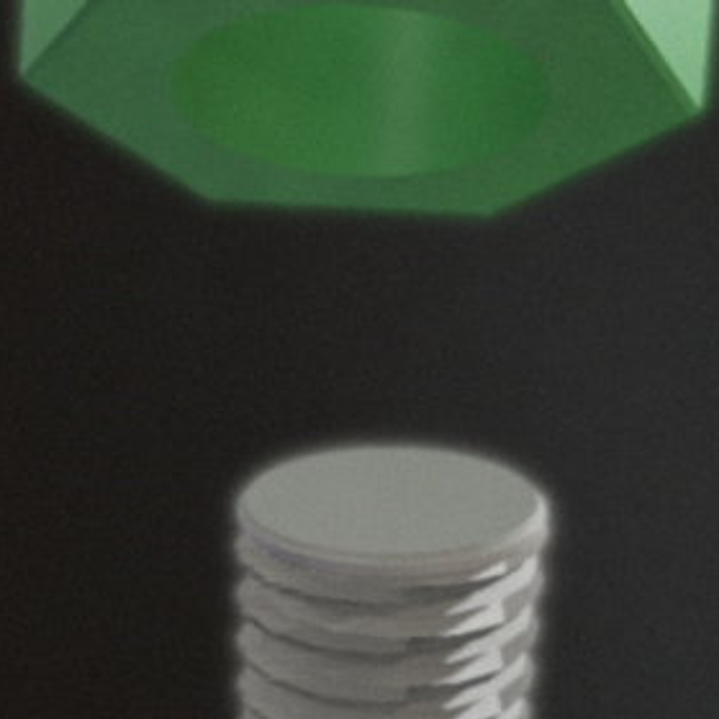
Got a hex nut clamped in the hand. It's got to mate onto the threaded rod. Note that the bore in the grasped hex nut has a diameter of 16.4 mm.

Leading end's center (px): (357, 101)
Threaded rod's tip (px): (390, 495)
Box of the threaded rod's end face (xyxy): [245, 446, 538, 553]
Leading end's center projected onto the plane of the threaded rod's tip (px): (349, 488)

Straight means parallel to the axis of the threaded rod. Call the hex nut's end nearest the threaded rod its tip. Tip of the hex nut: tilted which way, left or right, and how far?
2.6° to the left

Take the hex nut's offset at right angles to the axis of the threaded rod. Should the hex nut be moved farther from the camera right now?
No

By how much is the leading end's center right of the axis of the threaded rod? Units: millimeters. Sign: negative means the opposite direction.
-2.0

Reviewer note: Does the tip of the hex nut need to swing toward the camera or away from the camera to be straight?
The tip needs to swing 30.7° away from the camera.

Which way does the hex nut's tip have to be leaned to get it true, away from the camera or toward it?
Away
